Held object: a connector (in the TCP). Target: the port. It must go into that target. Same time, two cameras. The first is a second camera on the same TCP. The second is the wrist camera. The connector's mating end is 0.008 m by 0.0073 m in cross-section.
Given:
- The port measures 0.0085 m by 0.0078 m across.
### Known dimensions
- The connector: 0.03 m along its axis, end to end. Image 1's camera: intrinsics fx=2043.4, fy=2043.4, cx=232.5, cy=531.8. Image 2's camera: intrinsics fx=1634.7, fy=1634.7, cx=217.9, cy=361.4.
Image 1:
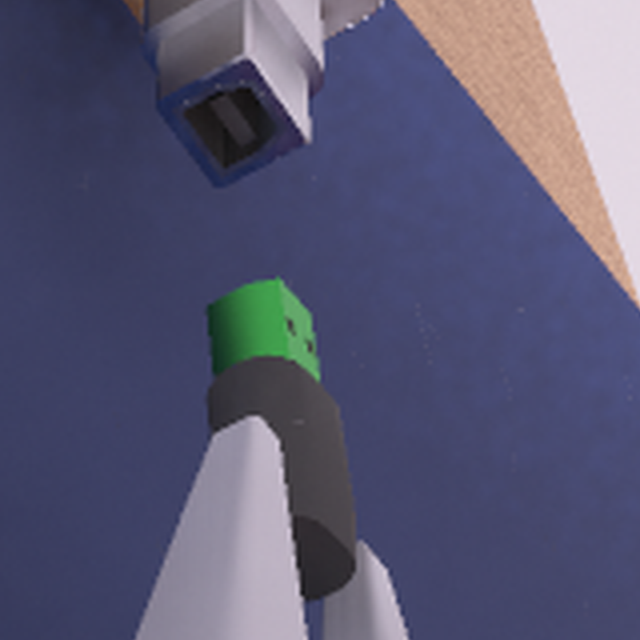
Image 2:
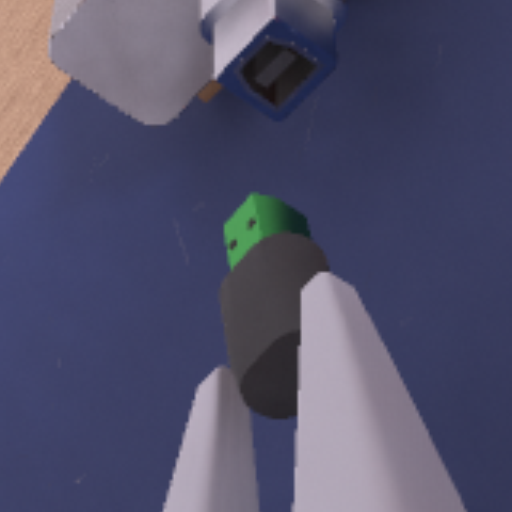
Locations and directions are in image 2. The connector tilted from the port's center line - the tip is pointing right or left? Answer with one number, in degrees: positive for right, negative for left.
-5
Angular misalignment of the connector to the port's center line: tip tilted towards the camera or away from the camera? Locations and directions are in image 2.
away
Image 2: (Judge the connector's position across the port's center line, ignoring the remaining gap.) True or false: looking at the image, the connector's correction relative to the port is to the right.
True
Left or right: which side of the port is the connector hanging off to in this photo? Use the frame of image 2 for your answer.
left
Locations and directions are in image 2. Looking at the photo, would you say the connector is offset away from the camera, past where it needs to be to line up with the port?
No
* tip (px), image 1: (261, 311)
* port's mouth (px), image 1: (233, 124)
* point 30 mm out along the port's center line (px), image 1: (233, 289)
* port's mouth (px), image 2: (275, 71)
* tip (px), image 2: (261, 223)
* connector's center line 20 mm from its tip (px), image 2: (280, 318)
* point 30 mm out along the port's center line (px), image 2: (281, 204)
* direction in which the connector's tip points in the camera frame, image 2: [-0.09, -0.59, 0.80]
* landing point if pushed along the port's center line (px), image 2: (256, 59)
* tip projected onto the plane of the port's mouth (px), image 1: (258, 108)
